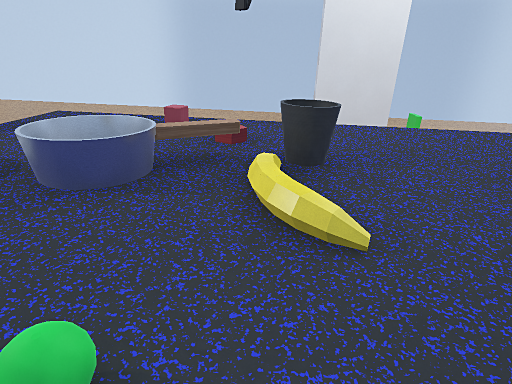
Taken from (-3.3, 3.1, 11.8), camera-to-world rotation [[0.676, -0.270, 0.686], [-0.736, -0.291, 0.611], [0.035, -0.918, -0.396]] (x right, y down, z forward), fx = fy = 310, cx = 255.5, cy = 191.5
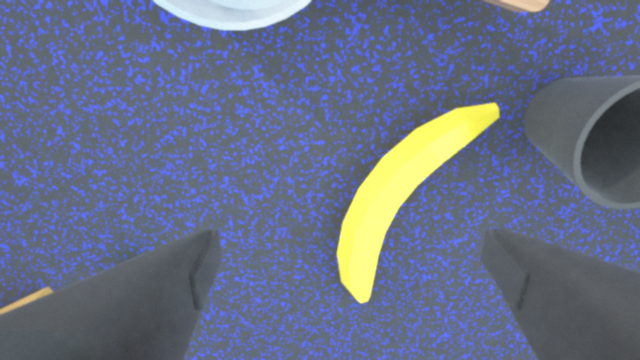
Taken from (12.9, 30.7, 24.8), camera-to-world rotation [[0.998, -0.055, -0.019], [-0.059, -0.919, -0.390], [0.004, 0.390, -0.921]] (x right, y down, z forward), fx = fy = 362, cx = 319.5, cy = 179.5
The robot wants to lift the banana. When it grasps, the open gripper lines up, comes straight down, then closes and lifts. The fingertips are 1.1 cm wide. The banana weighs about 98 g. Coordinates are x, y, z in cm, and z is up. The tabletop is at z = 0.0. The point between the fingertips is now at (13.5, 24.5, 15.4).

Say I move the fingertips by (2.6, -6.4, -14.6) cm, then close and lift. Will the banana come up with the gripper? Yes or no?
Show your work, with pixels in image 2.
Open fingertips: (318, 206) and (426, 206)
Their height above the table: 0.8 cm
Way in: clear.
The fingers overlap it by 2.1 cm from their tips.
Width at the pads: 3.9 cm
Once gripped, the pads press on it about 10° from head-on.
Weight: about 98 g
Center of mass: (389, 203), 1.1 cm horizontally from the middle of where it's gripped
The pads can hold that.
Answer: Yes

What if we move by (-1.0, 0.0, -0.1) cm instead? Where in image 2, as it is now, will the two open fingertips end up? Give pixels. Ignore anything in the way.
(189, 244) and (448, 243)

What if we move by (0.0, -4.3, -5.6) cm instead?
(263, 256) and (424, 255)

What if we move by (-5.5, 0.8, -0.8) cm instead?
(50, 218) and (301, 217)

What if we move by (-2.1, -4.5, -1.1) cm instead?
(192, 331) and (401, 330)

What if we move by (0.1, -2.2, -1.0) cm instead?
(240, 281) and (466, 281)
